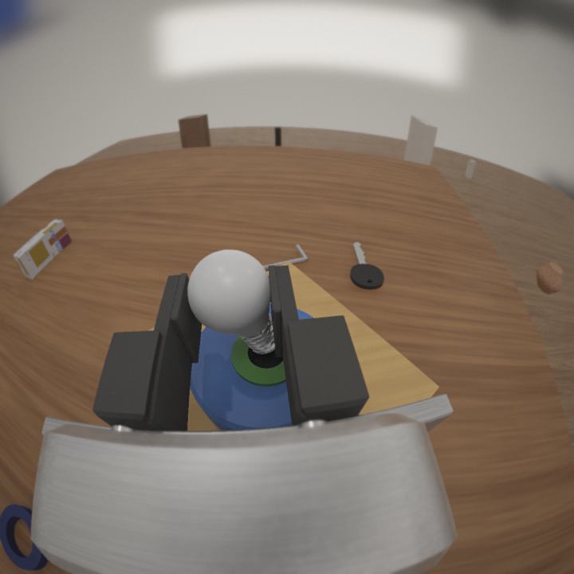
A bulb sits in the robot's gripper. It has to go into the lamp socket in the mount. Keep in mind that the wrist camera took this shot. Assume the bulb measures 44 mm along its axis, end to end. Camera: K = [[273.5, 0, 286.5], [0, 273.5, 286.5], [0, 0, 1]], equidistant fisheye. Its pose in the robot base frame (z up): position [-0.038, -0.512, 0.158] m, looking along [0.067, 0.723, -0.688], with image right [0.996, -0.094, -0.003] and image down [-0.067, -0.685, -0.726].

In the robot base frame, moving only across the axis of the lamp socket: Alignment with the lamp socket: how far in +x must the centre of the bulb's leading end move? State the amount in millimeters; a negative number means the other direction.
-0.1
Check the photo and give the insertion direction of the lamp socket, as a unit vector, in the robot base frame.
[0.00, 0.00, -1.00]
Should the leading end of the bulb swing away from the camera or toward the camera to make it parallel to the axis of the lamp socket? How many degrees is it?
Toward, 1°
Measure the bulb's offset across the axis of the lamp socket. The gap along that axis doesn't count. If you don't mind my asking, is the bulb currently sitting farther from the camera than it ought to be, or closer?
farther
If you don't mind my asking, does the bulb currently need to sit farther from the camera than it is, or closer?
closer
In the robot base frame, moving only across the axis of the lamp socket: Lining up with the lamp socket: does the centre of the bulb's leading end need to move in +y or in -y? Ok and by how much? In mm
-y, 4.3 mm
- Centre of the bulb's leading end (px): (266, 339)
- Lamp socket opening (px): (266, 351)
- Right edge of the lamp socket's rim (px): (286, 349)
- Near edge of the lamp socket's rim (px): (268, 368)
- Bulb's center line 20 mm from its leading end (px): (243, 310)
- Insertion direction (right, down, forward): [0.00, 0.73, 0.69]
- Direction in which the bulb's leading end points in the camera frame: [0.34, 0.64, 0.69]
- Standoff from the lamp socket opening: 2.3 mm
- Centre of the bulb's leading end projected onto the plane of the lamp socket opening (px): (266, 343)
